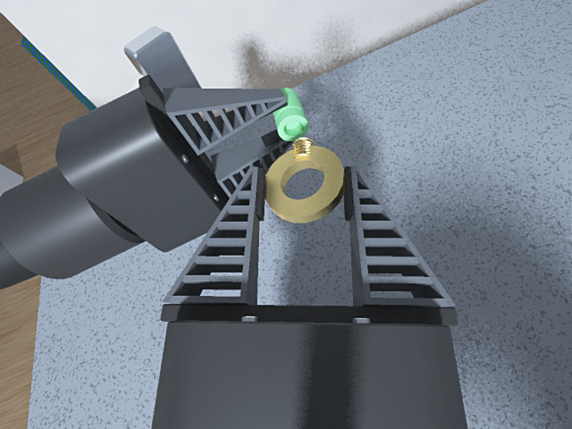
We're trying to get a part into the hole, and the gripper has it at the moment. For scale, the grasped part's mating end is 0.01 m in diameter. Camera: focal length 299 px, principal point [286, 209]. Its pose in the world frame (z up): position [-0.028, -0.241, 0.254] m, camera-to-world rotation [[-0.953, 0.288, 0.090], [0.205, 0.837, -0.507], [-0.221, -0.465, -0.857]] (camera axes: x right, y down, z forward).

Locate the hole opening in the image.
[293, 129]
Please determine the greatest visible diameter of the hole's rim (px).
18 px
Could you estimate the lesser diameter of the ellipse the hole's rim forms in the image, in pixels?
15 px
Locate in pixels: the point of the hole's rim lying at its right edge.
[302, 126]
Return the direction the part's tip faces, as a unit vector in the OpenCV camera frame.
[0.02, -0.88, 0.47]
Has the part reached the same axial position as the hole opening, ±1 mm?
No
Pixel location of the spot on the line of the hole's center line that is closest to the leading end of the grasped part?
[304, 164]
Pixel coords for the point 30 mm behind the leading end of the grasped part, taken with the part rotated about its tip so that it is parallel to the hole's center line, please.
[319, 191]
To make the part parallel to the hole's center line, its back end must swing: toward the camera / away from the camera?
Toward
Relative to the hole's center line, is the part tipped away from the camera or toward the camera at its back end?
Away
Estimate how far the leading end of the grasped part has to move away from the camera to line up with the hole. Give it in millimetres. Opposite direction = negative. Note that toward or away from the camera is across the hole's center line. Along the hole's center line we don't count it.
13.3
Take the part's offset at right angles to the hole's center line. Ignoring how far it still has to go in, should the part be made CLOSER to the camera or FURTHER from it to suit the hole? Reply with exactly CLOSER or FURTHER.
FURTHER
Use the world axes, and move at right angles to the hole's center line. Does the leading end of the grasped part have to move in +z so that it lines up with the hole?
No
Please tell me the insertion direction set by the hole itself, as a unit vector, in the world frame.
[0.00, -0.99, -0.12]
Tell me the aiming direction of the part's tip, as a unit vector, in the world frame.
[-0.23, -0.97, 0.00]
